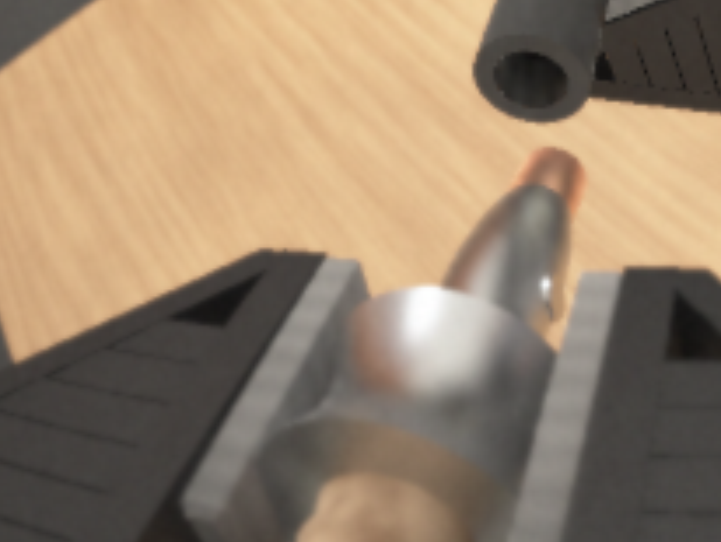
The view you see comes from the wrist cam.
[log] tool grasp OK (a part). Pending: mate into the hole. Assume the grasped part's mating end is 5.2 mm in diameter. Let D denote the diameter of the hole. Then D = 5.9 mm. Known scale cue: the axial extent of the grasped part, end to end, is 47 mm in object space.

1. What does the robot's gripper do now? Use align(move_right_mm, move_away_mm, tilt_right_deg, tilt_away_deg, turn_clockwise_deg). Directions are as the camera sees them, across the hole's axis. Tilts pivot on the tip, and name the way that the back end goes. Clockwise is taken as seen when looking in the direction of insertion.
align(-3.4, -1.6, 7, 19, 0)
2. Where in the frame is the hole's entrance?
(530, 80)
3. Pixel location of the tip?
(554, 176)
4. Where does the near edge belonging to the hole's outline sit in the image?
(536, 53)
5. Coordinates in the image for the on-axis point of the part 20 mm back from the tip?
(480, 338)
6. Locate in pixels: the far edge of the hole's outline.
(525, 105)
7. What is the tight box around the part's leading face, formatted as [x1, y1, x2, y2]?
[520, 145, 588, 206]
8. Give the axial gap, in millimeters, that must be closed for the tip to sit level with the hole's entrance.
8 mm
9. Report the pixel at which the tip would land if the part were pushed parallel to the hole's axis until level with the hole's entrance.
(569, 105)
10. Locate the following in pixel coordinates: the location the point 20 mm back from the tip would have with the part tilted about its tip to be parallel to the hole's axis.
(507, 414)
